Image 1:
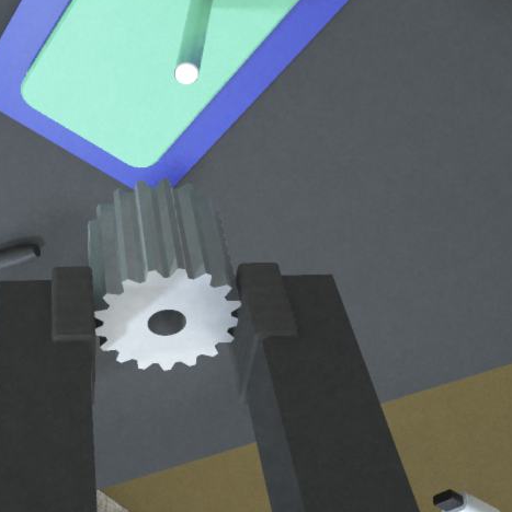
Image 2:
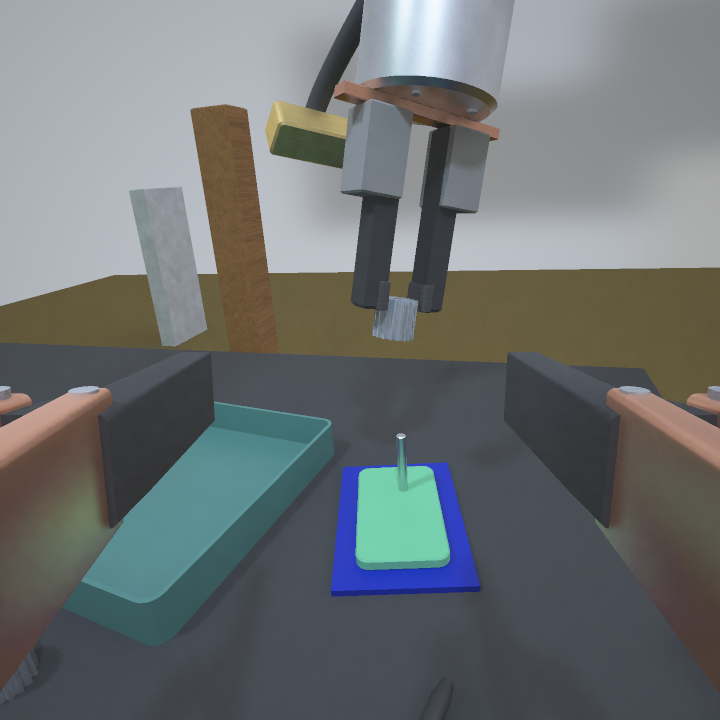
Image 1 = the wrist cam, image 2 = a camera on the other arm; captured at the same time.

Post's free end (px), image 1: [186, 74]
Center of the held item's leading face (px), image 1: [153, 231]
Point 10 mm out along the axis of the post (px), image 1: [181, 98]
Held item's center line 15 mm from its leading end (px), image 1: [162, 293]
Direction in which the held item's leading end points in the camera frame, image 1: [0.00, -0.70, 0.72]
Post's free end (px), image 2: [401, 435]
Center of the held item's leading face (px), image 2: [392, 336]
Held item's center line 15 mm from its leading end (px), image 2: [395, 310]
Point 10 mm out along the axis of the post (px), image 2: [400, 420]
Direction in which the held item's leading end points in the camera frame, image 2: [-0.12, 0.97, 0.20]
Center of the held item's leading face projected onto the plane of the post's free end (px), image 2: [396, 431]
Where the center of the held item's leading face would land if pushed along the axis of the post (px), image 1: [190, 54]
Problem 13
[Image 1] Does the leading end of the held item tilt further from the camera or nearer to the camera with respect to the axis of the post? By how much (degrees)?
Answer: 3° further
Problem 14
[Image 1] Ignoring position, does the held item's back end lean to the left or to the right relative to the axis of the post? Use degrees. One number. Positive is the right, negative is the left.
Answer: 13
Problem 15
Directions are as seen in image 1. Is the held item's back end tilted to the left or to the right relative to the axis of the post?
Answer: Right
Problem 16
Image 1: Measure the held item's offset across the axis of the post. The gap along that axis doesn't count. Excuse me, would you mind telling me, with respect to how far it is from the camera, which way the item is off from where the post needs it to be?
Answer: Too near the camera
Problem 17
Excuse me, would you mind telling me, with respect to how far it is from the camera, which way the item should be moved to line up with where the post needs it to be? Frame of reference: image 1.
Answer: Farther from the camera
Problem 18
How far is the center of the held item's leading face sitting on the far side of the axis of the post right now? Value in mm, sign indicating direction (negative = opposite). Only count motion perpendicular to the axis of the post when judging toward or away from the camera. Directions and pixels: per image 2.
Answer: 4.7
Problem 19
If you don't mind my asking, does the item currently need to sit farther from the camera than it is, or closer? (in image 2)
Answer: closer
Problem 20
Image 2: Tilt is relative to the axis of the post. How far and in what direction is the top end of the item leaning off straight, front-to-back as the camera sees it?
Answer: 9° away from the camera
